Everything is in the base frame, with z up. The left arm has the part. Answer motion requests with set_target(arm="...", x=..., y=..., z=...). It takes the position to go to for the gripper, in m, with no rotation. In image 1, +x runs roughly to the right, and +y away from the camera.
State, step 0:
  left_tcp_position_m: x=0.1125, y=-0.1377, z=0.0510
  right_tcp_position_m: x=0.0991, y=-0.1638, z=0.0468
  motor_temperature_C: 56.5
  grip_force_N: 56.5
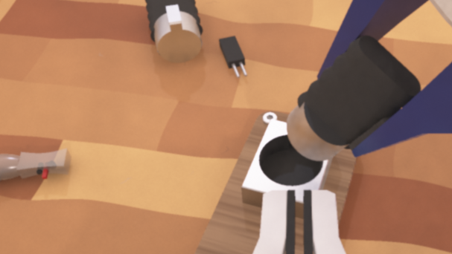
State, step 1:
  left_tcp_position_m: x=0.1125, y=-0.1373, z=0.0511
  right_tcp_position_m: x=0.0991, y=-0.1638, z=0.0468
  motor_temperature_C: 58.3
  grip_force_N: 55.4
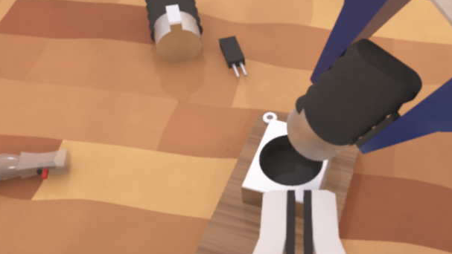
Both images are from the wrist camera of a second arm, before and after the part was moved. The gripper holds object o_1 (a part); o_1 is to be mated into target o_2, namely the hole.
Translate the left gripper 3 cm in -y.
set_target(arm="left", x=0.1125, y=-0.1673, z=0.0511)
